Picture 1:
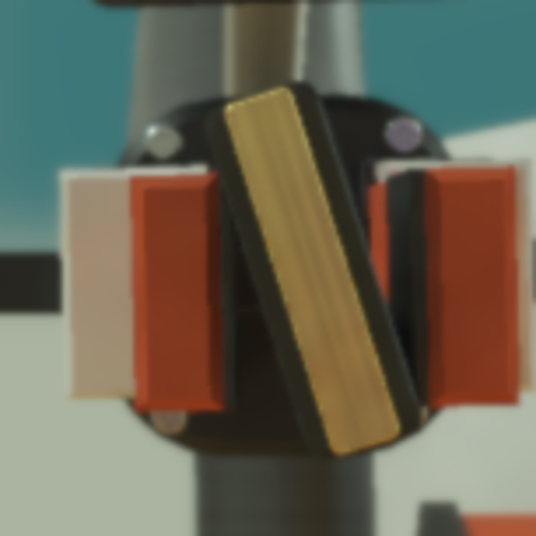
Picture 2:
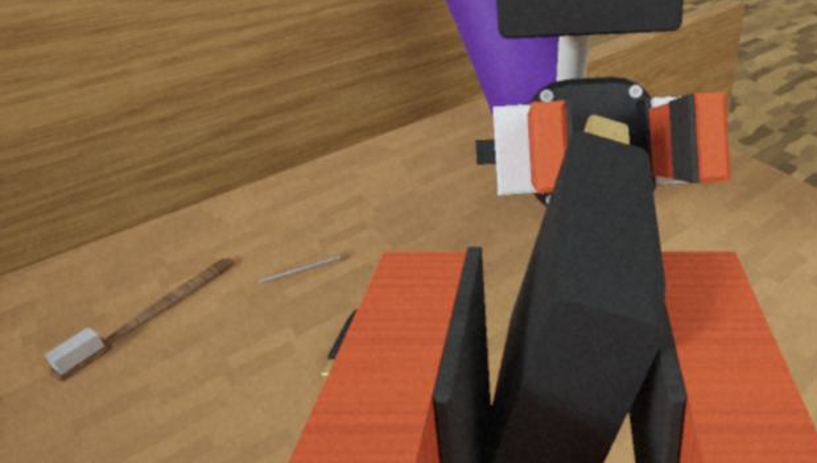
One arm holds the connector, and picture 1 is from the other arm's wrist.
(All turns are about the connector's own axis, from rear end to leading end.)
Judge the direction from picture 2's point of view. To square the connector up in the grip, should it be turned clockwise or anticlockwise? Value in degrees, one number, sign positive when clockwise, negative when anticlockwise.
-16
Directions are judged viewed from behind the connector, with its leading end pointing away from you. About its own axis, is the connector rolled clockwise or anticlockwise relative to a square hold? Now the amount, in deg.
Clockwise, 16 degrees
